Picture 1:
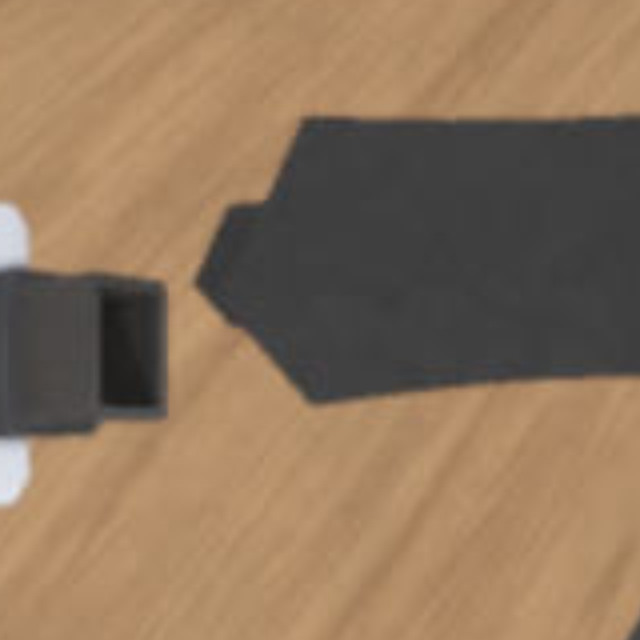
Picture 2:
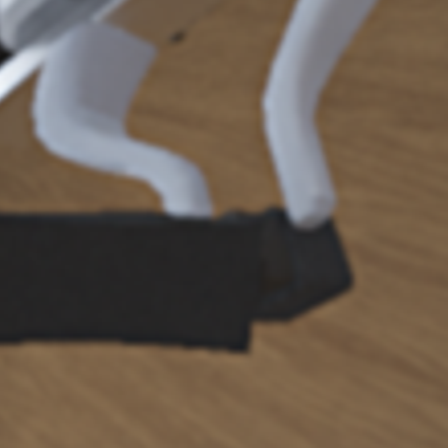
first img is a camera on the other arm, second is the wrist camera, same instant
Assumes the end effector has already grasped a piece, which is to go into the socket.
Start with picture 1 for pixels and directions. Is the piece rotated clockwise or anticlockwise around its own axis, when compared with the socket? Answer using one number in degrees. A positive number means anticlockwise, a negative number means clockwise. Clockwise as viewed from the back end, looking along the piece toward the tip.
-31
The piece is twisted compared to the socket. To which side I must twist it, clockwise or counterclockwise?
Counterclockwise
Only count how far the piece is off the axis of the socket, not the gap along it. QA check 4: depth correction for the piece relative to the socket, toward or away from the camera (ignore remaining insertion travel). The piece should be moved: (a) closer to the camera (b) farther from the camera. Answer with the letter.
a
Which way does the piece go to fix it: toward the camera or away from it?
Toward the camera, 8.3 mm.
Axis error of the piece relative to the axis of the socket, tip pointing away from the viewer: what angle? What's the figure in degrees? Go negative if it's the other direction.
1
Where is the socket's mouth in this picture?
(129, 348)
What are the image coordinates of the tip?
(226, 265)
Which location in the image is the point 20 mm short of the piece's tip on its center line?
(400, 255)
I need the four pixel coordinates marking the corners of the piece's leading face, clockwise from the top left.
(226, 207), (259, 249), (227, 324), (191, 283)
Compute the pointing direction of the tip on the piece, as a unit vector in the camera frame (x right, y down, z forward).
[-0.89, -0.02, 0.45]
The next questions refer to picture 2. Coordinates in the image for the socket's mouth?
(209, 261)
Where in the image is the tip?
(237, 280)
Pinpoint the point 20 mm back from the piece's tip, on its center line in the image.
(138, 277)
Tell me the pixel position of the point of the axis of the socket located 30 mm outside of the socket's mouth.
(68, 250)
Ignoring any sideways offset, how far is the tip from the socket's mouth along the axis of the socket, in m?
0.0068 m
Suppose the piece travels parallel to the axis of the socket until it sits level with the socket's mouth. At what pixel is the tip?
(265, 282)
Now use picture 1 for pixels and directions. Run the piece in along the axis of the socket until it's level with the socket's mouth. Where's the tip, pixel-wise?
(175, 272)
